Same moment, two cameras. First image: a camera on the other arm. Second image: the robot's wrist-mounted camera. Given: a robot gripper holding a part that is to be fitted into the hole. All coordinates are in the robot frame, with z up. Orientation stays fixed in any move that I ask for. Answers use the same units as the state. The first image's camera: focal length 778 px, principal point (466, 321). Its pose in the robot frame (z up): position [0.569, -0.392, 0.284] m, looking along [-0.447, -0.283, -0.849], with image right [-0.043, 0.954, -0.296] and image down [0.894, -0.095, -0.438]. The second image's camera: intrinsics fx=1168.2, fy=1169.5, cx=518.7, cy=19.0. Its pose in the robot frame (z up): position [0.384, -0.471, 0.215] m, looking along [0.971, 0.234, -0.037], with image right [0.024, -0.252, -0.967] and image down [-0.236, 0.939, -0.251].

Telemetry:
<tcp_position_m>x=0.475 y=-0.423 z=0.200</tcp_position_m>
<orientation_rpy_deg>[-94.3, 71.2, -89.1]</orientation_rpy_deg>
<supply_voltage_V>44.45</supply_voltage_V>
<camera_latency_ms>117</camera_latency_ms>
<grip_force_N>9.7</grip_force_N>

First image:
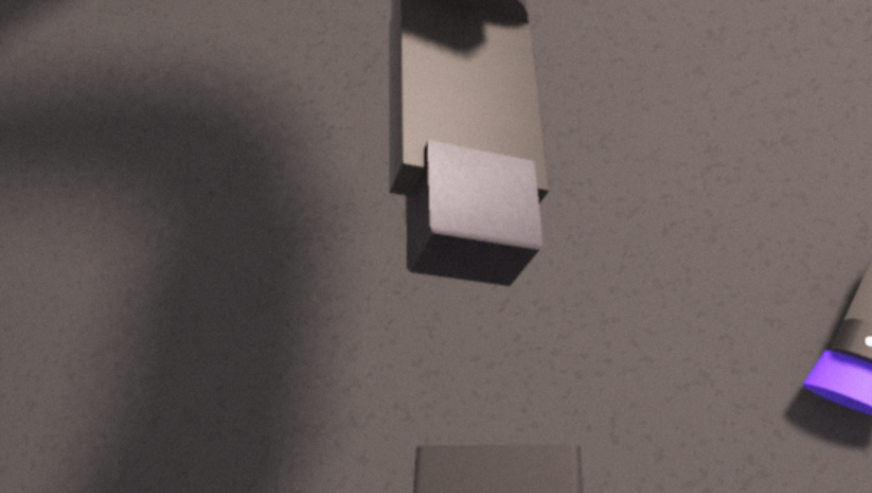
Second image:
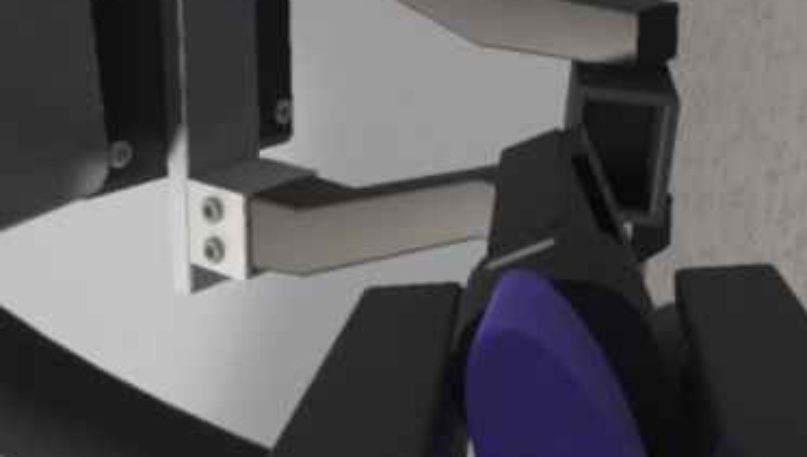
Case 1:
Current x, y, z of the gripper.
x=0.475 y=-0.423 z=0.200
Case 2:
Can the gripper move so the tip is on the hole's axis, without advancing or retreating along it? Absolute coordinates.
x=0.475 y=-0.421 z=0.191
